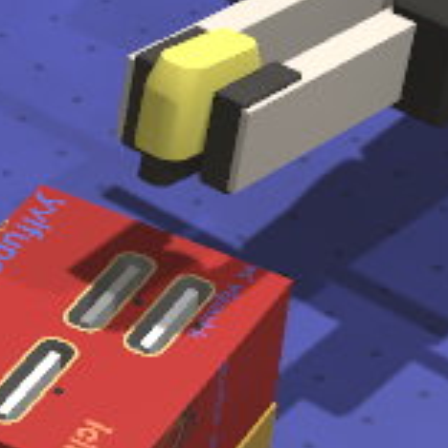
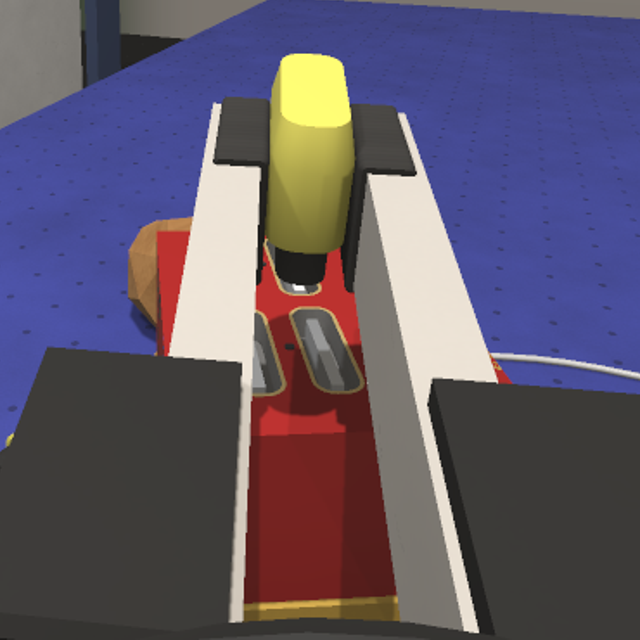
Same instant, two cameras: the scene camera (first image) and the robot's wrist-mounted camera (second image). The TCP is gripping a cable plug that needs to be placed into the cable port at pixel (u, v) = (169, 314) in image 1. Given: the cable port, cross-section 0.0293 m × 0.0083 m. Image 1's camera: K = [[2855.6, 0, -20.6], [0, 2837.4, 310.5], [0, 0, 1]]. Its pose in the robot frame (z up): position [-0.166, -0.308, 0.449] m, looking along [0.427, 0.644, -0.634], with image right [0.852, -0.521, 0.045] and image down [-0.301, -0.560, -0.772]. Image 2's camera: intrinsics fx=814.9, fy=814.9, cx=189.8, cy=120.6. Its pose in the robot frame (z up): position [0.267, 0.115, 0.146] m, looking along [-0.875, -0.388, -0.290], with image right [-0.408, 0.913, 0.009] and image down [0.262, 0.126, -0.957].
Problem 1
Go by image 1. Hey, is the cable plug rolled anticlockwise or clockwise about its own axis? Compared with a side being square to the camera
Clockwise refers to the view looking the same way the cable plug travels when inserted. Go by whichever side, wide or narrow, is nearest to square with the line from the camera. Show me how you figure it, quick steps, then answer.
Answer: Across its leading end, its midline runs from (170, 158) to (200, 172)
Square to the camera, that would run from (167, 161) to (204, 168)
So it's rolled about 30° clockwise
=> clockwise
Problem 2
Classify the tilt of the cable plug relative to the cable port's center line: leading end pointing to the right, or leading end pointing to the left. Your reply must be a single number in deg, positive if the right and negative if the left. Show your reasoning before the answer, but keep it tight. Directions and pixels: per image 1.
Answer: Leading end at (185, 165)
20 mm back along its center line: (202, 81)
If it were straight, that would be at (194, 88)
The difference has a component of 7.5 px to the right
At about 4.77 px/mm, that's 7.5 / 4.77 = 1.6 mm
Its top leans asin(1.6 / 20) = 5° that way, so its leading end points to the left
=> -5
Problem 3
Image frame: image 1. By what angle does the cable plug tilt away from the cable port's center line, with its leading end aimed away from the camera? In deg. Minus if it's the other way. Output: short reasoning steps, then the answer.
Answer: If it were straight, the cable plug would be seen about 54° from end-on
It's seen about 65° from end-on
Its top leans 65 - 54 = 11° further from the camera, so its leading end points nearer to the camera
=> -11
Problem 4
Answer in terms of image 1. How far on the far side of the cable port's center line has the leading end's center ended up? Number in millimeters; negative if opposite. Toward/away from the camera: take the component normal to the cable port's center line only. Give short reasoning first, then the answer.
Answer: Image 1: leading end at (185, 165), cable port at (169, 314)
Image 2: leading end at (298, 231), cable port at (250, 348)
Let g be the gap along the axis, d the offset away from image 1's camera, and s the offset to the right in image 1
s ≈ -0.1 mm
In image 1 it looks 32.4 mm out along the axis: 0.78 g + 0.63 d = 32.4
In image 2 it looks 19.8 mm out along the axis: 0.84 g - 0.45 d - 0.29 s = 19.8
Solving: g = 30.7 mm, d = 13.4 mm
=> 13.4
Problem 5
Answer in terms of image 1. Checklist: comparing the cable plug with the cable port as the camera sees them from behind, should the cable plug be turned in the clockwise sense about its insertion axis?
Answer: No
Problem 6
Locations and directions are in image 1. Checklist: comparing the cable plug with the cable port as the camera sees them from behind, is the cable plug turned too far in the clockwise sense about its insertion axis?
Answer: Yes
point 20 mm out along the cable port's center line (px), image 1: (177, 242)
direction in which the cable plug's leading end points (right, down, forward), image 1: [-0.14, 0.86, 0.49]
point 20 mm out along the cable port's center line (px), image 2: (254, 256)
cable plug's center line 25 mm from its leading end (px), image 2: (312, 102)
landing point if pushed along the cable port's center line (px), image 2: (290, 385)
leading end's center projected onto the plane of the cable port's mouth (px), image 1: (173, 276)
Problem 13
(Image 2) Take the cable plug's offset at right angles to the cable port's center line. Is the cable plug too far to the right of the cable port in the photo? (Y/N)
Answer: Y
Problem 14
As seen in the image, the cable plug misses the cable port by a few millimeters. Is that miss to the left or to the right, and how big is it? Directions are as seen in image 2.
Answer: To the right, 7.8 mm
